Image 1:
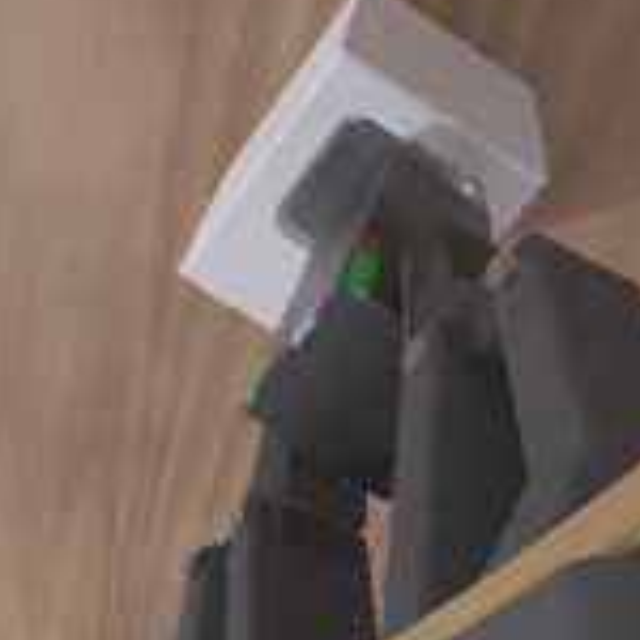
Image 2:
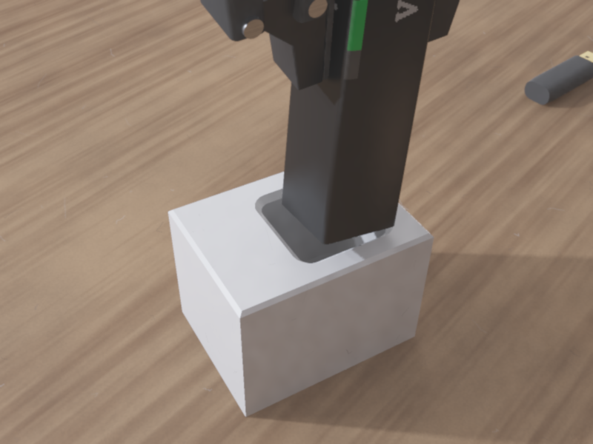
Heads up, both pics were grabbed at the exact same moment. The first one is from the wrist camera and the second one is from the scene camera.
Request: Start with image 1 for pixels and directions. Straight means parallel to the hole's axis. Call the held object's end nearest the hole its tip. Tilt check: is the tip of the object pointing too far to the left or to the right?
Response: right
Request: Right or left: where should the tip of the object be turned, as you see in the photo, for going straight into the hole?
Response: left
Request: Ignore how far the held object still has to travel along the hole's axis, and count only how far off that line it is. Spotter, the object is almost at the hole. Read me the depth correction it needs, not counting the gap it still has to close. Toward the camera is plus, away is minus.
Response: +1.1 mm
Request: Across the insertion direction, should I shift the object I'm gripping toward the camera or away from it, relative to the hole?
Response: I should shift it toward the camera.
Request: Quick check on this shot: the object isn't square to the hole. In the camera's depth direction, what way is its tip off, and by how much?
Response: Away from the camera, 10°
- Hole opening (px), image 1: (379, 210)
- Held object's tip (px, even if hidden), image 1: (404, 226)
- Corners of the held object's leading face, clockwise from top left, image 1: (389, 144), (490, 214), (418, 304), (320, 237)
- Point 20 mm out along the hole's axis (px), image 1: (369, 266)
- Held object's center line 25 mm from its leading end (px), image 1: (393, 278)
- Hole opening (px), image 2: (323, 214)
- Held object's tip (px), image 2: (337, 215)
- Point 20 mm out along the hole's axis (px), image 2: (325, 159)
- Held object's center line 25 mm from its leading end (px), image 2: (347, 136)
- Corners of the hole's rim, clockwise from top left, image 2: (256, 202), (338, 173), (391, 227), (305, 261)
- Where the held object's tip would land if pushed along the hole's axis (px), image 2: (336, 223)
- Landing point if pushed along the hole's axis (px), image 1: (405, 218)
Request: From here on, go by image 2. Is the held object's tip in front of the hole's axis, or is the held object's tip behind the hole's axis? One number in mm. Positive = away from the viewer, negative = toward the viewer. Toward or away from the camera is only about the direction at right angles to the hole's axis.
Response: -3.4
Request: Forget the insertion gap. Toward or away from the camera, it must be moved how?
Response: Away from the camera
